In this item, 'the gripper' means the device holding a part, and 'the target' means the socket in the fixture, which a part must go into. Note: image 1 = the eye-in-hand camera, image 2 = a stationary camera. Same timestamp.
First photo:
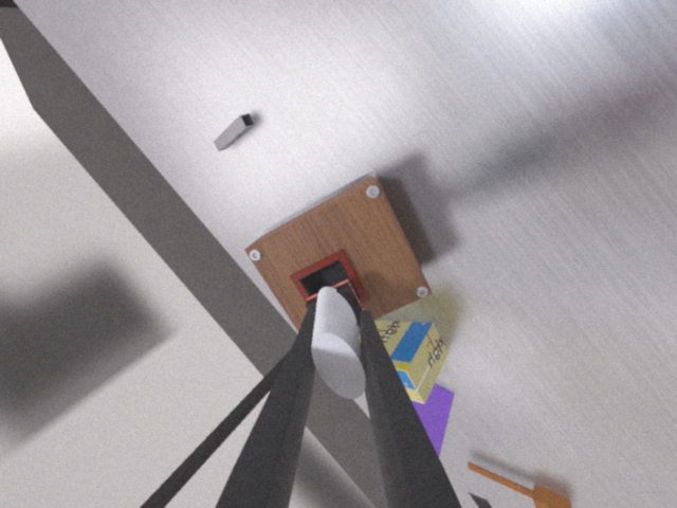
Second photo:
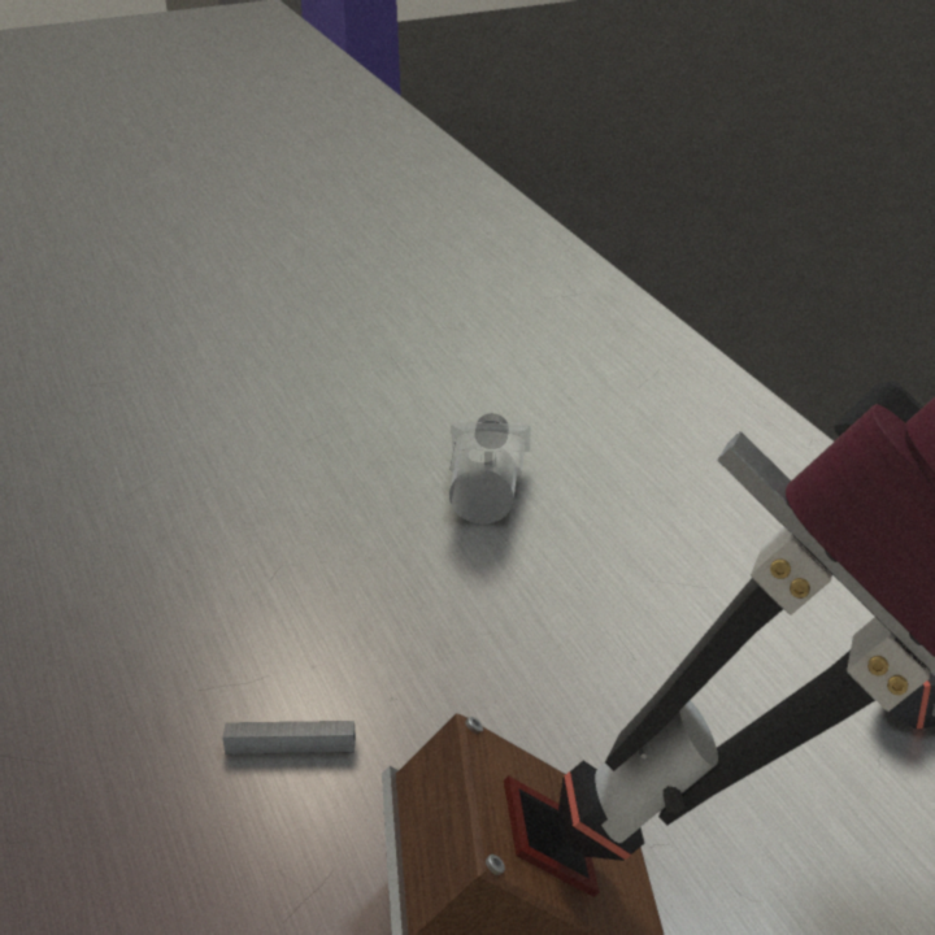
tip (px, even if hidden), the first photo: (337,298)
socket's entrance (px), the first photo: (330,288)
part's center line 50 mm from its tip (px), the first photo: (338,351)
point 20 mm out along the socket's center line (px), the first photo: (328,304)
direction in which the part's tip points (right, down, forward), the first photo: [-0.02, -0.28, 0.96]
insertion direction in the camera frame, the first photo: [0.02, -0.29, 0.96]
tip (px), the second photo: (571,836)
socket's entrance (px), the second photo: (553,833)
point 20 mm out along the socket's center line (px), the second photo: (592,797)
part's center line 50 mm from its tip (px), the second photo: (677,747)
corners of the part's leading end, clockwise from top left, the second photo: (557,817), (580,832), (585,856), (561,841)
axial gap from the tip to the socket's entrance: 5.5 mm
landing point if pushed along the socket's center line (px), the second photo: (560,846)
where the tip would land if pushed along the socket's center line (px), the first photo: (337,294)
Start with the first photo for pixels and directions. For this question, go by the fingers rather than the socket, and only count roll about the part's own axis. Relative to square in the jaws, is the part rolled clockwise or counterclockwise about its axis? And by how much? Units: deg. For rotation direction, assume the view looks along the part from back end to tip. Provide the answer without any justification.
counterclockwise, 26 deg
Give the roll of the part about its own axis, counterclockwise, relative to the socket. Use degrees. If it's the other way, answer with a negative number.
-2
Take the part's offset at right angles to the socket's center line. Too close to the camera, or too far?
Too far.
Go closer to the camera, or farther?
Closer.
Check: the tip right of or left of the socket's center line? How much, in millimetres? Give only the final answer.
right, 4.6 mm
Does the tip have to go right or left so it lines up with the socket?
left
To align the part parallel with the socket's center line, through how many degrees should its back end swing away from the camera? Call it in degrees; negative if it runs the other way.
1
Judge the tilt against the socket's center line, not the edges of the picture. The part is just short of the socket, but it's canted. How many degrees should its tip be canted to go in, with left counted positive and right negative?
-2°
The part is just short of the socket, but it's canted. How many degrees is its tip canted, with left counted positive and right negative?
+2°
